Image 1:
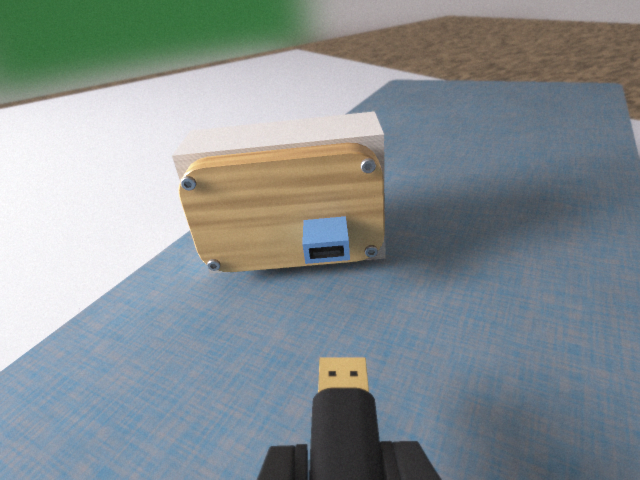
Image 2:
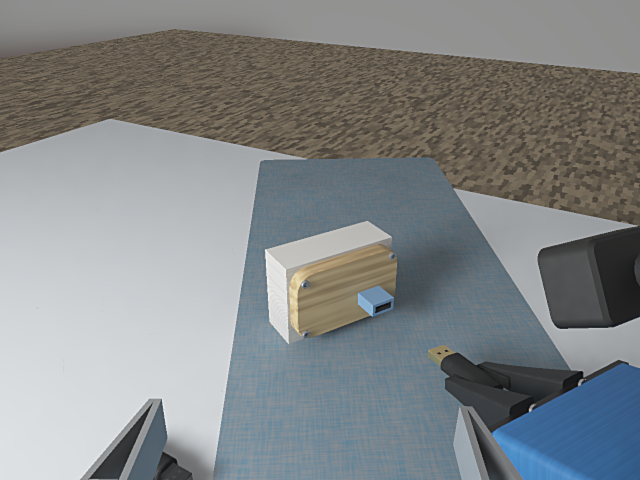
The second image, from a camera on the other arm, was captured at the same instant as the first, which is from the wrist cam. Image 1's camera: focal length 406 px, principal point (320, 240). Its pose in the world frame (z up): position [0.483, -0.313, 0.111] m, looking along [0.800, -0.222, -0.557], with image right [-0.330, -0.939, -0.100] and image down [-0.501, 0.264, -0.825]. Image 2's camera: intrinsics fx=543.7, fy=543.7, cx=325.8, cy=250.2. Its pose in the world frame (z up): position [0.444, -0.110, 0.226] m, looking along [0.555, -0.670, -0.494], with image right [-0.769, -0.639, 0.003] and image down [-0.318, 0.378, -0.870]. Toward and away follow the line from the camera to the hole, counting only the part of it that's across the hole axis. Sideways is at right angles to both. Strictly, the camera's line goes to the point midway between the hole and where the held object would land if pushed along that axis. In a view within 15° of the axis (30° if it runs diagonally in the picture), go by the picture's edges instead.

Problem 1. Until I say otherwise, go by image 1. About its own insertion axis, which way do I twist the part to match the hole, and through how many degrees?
Counterclockwise, through 4 degrees.
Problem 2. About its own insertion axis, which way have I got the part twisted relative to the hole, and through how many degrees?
Clockwise, through 4 degrees.
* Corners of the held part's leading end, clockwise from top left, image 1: (319, 356), (365, 356), (365, 369), (319, 369)
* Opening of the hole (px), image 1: (326, 252)
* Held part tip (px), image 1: (342, 362)
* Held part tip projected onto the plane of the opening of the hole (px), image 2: (386, 309)
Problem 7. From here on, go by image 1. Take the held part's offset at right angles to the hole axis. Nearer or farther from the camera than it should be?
farther
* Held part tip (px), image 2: (435, 350)
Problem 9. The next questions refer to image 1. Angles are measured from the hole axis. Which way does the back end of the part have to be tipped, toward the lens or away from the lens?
Away from the lens
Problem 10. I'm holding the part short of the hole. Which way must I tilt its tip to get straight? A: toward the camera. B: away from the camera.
A
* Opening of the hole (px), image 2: (383, 307)
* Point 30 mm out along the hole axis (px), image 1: (329, 312)
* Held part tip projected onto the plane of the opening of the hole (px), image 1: (335, 258)
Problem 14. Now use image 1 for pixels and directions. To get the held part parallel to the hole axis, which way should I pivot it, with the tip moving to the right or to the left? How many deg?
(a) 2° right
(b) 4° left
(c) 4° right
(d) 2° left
d
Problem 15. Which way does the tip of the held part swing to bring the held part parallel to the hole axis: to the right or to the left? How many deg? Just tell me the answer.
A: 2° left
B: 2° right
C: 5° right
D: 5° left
A
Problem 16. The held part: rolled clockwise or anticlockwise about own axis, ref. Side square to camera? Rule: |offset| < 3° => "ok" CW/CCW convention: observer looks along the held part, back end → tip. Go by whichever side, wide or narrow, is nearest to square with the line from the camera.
ok
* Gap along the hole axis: 46 mm
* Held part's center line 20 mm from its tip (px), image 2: (460, 369)
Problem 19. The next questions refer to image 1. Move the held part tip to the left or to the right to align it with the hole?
Left
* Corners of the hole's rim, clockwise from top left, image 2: (375, 307), (391, 301), (390, 307), (375, 313)
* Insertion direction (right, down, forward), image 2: [-0.52, -0.42, 0.74]
